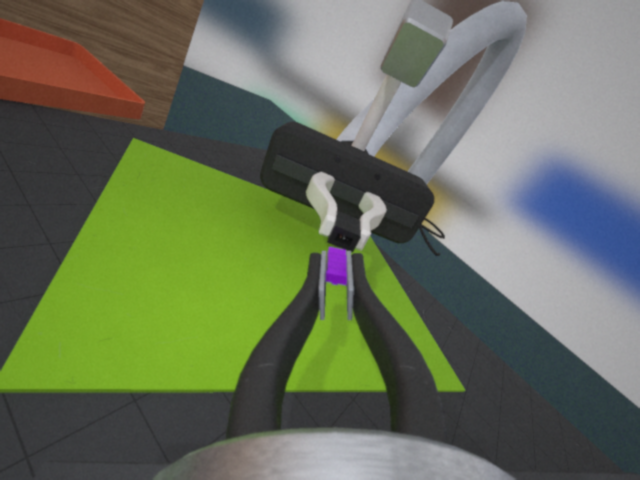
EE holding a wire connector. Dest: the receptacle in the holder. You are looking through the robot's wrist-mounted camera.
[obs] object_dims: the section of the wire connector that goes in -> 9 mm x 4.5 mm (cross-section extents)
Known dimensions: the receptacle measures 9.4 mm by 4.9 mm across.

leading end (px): (336, 251)
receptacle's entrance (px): (344, 239)
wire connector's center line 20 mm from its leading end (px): (336, 275)
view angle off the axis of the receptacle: 27°
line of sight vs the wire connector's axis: 34°
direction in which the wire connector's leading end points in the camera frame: [0.02, -0.52, 0.85]
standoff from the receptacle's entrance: 14 mm
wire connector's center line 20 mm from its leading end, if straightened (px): (334, 273)
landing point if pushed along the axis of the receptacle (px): (337, 239)
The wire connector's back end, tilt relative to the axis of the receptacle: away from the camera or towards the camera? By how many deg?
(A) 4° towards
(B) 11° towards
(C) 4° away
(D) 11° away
C
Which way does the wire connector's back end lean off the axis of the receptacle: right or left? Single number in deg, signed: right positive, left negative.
3
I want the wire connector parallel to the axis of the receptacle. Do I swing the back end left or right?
left
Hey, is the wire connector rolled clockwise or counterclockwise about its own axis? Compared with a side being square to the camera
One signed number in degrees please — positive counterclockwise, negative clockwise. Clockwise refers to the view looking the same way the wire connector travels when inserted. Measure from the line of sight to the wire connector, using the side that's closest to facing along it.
-13
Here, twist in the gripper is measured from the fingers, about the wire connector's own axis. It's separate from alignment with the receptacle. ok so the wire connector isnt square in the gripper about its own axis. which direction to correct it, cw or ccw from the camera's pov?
ccw
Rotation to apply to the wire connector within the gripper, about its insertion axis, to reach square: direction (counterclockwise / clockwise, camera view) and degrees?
counterclockwise, 13°
